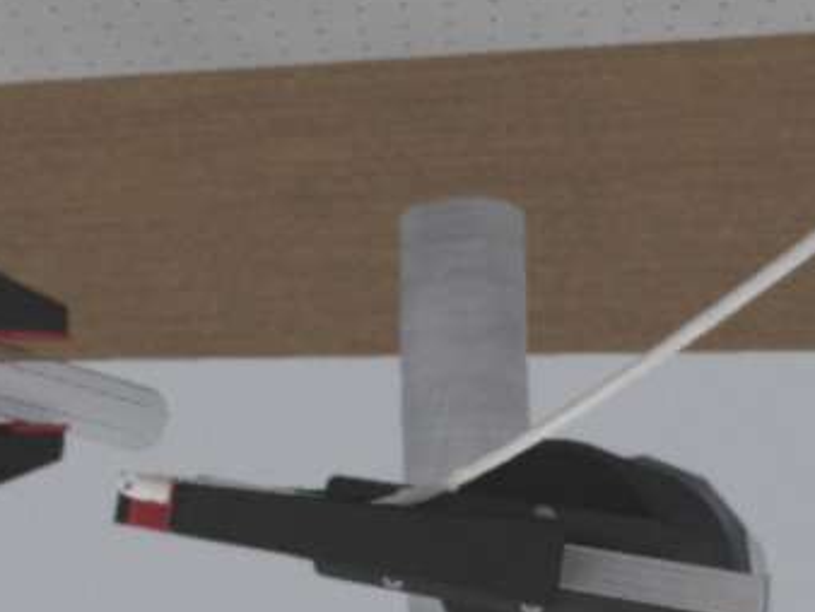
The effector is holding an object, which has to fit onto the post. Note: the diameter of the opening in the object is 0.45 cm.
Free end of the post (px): (127, 484)
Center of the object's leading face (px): (143, 419)
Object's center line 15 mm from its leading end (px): (75, 400)
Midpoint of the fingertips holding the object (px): (45, 382)
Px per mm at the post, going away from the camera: 5.4
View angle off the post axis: 37 degrees
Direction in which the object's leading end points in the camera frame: [0.60, 0.19, 0.77]
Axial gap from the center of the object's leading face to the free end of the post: 0 mm
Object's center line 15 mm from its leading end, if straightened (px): (80, 405)
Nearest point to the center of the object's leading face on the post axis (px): (126, 483)
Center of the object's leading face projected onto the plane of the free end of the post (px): (144, 420)

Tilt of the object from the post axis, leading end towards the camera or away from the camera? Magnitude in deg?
3 degrees towards

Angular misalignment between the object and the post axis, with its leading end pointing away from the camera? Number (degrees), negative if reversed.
-3

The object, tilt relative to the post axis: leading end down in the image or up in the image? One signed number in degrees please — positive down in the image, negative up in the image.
+2

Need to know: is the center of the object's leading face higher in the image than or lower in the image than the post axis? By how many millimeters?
10 mm higher

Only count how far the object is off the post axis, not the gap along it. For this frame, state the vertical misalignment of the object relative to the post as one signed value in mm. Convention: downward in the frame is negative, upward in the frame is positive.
+10 mm
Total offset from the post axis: 10 mm
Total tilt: 4 degrees
